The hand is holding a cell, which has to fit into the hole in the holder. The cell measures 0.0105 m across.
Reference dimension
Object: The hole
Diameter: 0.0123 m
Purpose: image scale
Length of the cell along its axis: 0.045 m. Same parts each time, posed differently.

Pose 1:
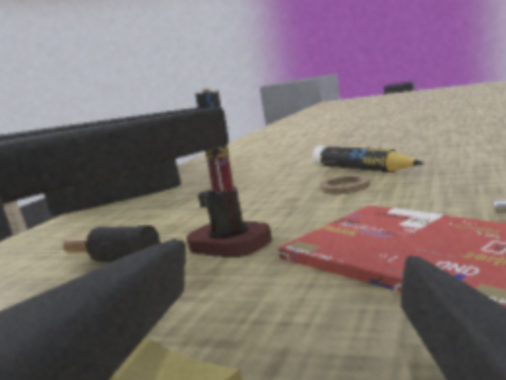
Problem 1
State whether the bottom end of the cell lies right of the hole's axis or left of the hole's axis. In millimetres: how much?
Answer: right, 1.5 mm
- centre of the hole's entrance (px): [220, 190]
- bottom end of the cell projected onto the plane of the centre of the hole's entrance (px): [224, 193]
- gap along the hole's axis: 2.0 mm

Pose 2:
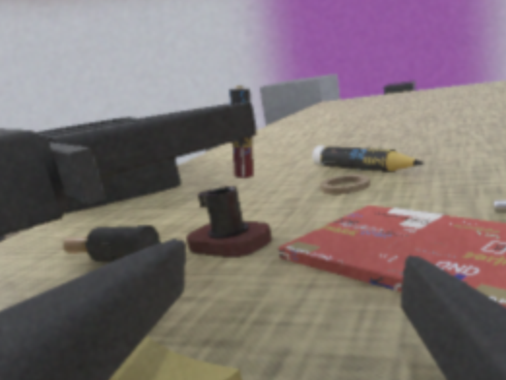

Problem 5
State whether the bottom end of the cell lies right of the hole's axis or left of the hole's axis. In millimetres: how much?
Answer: right, 12.9 mm
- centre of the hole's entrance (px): [220, 190]
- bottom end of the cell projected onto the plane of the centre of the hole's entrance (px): [244, 178]
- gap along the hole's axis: 1.0 mm

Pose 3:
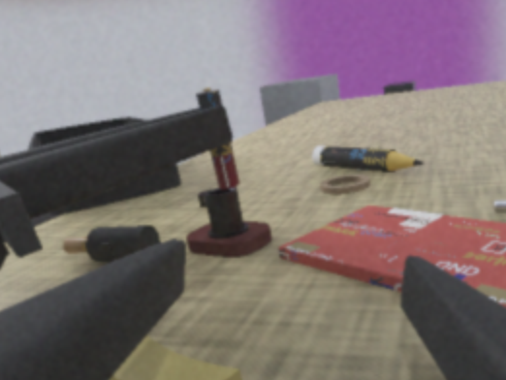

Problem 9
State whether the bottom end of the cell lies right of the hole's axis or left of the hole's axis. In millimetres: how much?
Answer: right, 4.7 mm
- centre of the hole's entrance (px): [220, 190]
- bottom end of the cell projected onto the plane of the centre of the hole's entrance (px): [230, 190]
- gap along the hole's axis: 2.1 mm

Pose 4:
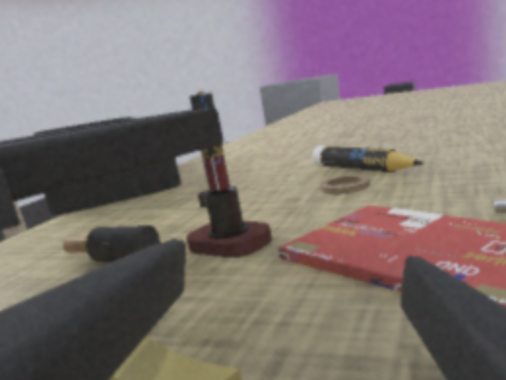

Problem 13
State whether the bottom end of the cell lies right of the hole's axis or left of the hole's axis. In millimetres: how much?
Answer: 0.0 mm
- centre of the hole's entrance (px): [220, 190]
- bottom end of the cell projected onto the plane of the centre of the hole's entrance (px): [220, 190]
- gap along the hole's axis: 1.3 mm

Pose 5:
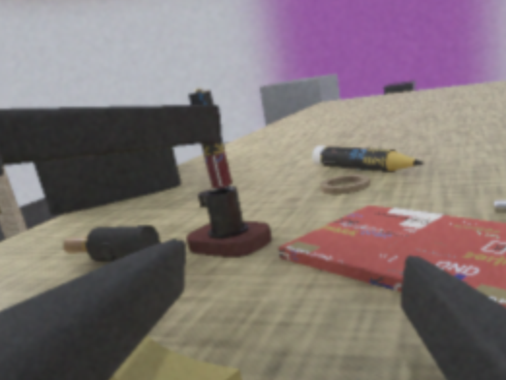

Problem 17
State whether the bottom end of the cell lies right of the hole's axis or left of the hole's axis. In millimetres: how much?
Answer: right, 1.5 mm
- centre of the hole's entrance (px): [220, 190]
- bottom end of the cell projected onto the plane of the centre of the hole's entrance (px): [223, 190]
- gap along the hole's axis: 2.3 mm

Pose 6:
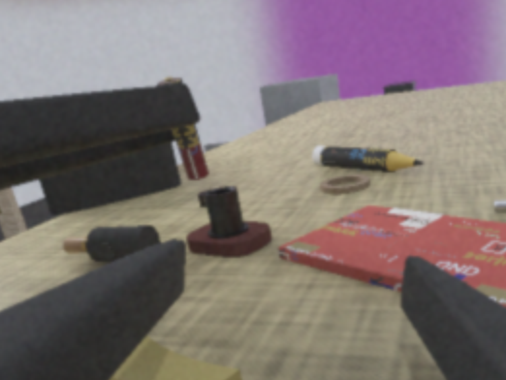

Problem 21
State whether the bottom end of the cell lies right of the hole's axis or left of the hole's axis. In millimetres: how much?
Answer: left, 8.4 mm
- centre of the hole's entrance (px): [220, 190]
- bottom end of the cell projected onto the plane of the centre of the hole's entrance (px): [203, 195]
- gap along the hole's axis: 9.4 mm

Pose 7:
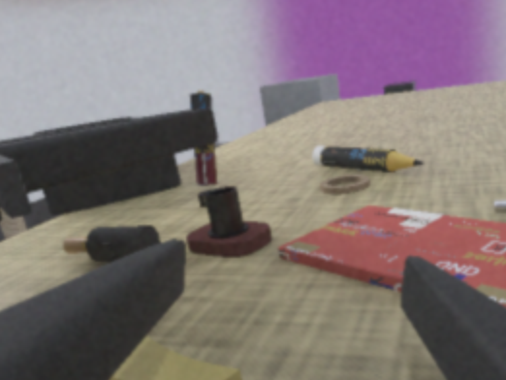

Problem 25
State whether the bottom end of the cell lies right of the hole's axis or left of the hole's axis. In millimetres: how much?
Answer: left, 5.6 mm
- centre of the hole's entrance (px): [220, 190]
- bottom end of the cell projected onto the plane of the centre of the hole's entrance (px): [207, 187]
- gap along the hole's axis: 1.5 mm

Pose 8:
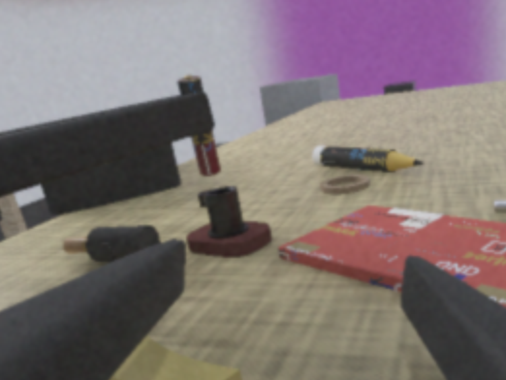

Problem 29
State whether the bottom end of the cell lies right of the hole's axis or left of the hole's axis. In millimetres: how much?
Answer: left, 2.6 mm
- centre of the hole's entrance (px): [220, 190]
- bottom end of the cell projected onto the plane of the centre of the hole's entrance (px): [214, 190]
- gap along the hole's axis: 9.0 mm
